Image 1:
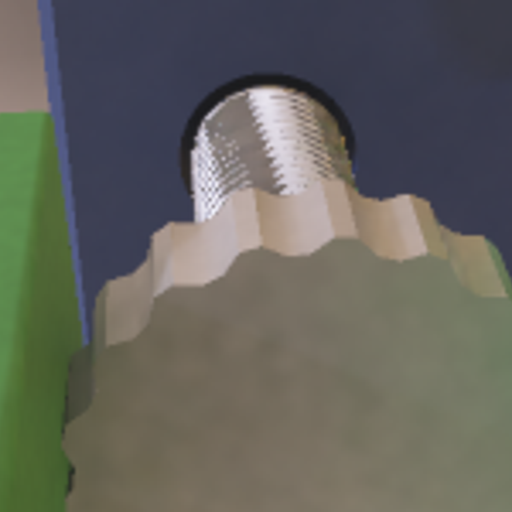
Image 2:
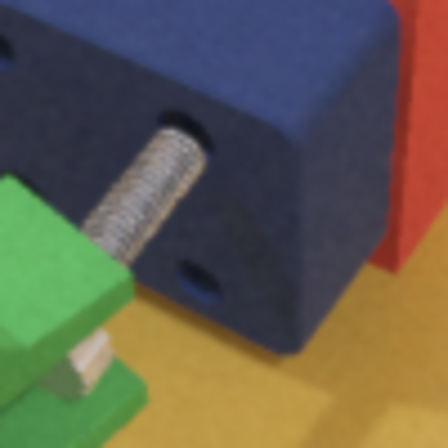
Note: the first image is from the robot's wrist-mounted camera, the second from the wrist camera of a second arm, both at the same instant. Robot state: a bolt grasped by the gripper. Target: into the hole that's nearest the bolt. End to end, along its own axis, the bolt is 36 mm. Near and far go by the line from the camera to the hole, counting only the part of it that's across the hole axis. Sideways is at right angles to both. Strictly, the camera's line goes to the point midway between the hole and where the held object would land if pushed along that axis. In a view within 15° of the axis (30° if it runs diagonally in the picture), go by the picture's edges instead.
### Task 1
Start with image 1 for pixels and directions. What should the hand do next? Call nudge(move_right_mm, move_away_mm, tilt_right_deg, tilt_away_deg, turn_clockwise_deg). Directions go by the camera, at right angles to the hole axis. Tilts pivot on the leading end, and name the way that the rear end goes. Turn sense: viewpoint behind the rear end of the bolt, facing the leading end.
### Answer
nudge(0.0, 0.9, -3, 1, 0)
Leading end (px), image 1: [268, 156]
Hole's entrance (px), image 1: [268, 158]
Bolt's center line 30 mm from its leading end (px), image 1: [312, 411]
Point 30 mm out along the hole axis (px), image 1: [274, 413]
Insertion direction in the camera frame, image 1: [-0.03, -0.40, 0.92]
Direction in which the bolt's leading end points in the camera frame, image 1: [-0.08, -0.38, 0.92]
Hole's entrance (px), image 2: [185, 135]
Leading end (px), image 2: [181, 149]
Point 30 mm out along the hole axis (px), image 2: [54, 289]
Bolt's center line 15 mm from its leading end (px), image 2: [118, 228]
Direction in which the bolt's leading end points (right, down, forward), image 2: [0.54, -0.71, 0.45]
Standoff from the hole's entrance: 2.4 mm
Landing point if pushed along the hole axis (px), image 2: [191, 137]
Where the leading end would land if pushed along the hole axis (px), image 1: [267, 141]
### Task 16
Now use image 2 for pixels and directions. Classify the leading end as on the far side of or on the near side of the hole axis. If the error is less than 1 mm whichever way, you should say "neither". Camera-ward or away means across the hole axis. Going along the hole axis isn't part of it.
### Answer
neither
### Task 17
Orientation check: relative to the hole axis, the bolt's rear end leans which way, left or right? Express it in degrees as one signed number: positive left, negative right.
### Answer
-2
